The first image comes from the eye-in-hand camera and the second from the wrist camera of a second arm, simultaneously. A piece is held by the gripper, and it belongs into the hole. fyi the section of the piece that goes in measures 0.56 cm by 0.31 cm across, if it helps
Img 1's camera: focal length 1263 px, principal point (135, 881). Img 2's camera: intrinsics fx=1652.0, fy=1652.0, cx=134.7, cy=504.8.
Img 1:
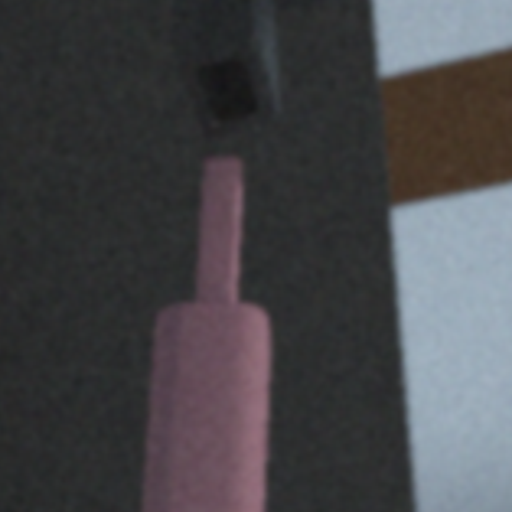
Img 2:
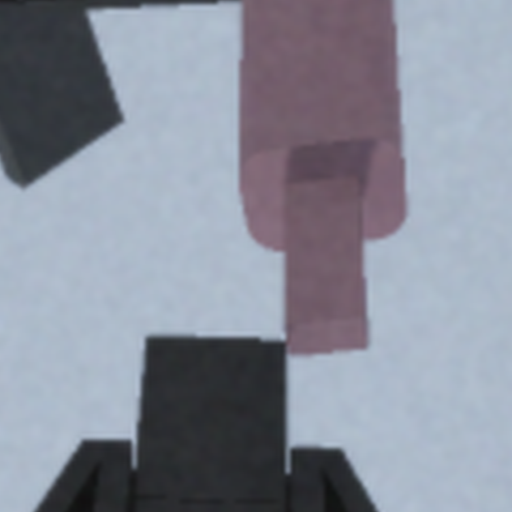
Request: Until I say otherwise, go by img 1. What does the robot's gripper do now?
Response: Swing the piece's rear end 5 degrees to the right, pivoting on its tip. Turn it 11 degrees anticlockwise, as seen from its rear end. Shift the piece 1 mm to the right and 8 mm nearer to the camera. Then push it straight in.
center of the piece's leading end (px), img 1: (223, 178)
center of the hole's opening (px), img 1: (227, 93)
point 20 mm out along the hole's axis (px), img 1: (237, 313)
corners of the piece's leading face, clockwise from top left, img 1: (204, 157), (239, 156), (241, 199), (207, 200)
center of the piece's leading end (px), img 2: (326, 337)
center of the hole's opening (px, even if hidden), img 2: (214, 374)
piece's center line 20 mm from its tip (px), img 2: (322, 163)
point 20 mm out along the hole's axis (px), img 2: (220, 217)
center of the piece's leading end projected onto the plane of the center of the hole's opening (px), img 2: (327, 351)
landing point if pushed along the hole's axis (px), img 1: (222, 162)
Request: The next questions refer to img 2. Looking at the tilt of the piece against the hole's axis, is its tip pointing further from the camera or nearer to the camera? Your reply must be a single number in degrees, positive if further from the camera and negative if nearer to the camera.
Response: 5
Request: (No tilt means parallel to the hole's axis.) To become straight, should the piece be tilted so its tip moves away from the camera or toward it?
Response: It should be tilted so its tip moves toward the camera.
